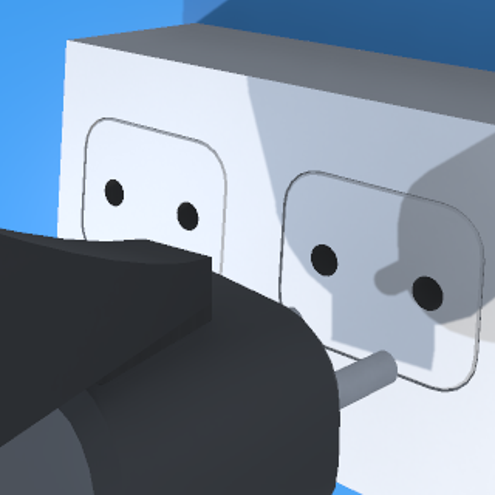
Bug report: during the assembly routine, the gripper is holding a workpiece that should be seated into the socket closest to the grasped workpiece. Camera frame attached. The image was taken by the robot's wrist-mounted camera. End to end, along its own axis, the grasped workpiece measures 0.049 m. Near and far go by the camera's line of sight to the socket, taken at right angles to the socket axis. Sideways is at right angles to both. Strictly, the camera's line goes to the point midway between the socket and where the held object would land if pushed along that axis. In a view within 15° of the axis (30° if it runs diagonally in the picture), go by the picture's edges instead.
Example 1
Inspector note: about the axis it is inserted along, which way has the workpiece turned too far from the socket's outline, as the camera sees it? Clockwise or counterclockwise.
counterclockwise
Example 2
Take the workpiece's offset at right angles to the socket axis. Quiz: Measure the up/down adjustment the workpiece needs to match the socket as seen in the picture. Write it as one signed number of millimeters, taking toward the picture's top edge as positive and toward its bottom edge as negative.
+5 mm
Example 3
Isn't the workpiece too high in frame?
No
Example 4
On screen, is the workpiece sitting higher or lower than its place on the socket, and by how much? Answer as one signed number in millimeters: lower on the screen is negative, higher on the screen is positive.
-5 mm
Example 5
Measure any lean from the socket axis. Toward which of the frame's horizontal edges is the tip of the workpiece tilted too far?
Toward the bottom edge
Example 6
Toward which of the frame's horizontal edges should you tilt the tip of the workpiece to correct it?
Toward the top edge
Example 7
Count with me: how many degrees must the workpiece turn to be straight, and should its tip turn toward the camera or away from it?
9.3 degrees, away from the camera.
